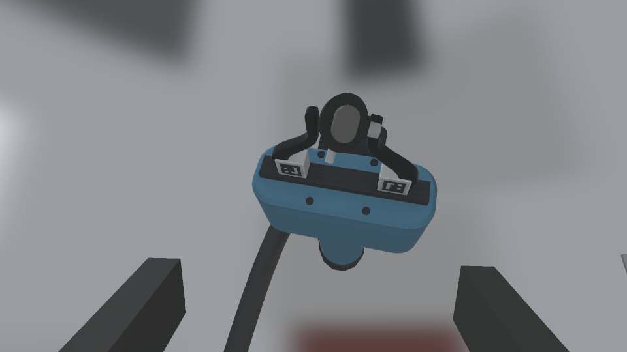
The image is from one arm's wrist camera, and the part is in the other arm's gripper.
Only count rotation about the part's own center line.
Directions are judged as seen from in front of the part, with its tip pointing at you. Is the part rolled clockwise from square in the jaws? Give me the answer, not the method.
yes
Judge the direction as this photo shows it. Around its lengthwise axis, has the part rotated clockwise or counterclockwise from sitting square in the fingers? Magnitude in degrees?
7 deg clockwise
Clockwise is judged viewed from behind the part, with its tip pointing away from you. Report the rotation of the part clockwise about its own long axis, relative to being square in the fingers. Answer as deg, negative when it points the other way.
-7
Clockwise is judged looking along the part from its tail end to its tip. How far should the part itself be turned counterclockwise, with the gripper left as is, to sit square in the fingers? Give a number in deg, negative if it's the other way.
-7
